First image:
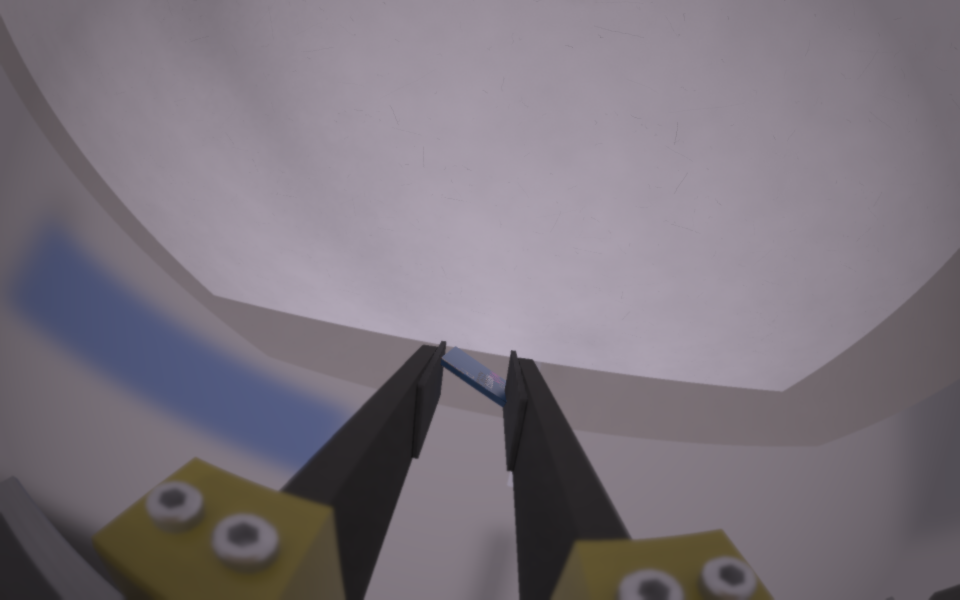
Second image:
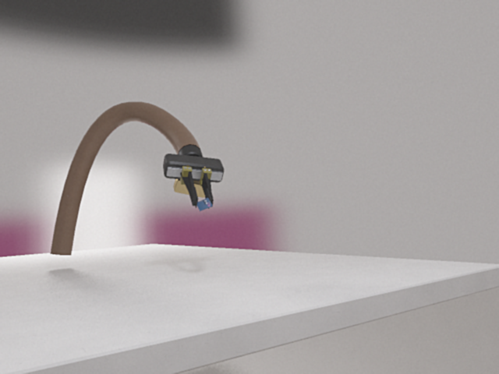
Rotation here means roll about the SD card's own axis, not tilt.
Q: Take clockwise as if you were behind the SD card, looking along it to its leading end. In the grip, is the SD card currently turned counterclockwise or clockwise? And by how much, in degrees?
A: 27° clockwise

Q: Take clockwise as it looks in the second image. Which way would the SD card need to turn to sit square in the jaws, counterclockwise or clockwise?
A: Clockwise

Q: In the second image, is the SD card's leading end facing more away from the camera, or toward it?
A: Toward

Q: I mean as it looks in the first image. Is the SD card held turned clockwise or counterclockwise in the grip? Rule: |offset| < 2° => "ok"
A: Clockwise
